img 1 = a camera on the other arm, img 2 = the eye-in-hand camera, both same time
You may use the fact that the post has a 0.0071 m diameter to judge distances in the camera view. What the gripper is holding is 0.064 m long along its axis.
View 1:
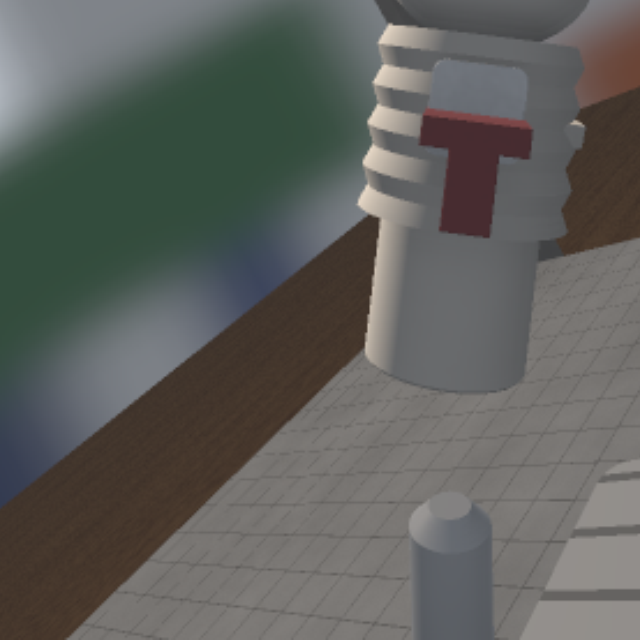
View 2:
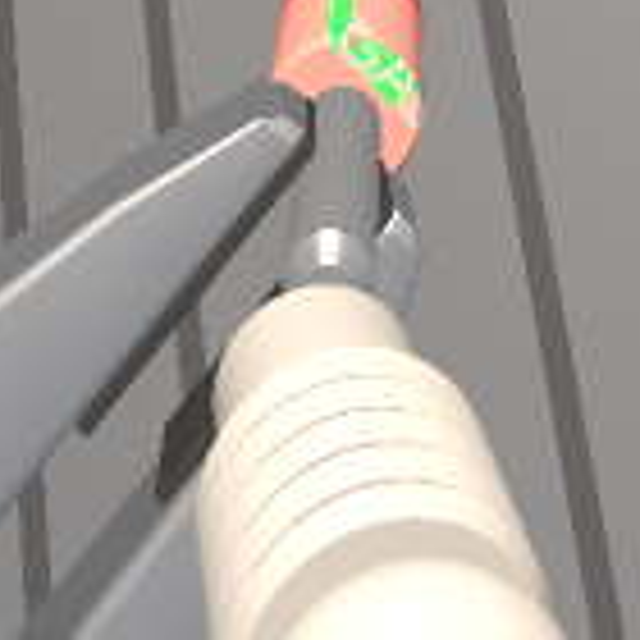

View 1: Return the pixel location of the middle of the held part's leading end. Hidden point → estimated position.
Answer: (444, 362)
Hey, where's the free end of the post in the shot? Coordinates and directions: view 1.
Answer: (449, 505)
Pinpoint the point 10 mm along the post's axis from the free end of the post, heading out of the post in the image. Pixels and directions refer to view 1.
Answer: (447, 391)
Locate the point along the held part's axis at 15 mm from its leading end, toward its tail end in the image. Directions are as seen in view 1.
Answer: (465, 183)
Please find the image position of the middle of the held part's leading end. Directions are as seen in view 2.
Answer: (315, 388)
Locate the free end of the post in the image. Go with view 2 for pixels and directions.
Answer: (327, 291)
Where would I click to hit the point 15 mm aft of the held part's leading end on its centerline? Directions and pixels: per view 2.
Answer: (353, 529)
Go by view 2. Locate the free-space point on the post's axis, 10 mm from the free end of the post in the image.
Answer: (321, 365)
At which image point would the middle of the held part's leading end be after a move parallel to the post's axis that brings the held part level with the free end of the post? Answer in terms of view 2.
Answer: (324, 291)
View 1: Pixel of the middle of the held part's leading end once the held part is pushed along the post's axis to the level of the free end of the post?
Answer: (447, 506)
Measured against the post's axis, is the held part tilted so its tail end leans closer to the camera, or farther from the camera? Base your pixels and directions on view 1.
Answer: farther
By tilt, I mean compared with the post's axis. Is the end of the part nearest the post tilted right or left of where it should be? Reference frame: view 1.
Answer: left
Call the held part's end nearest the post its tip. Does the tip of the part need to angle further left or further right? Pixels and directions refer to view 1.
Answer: Further right
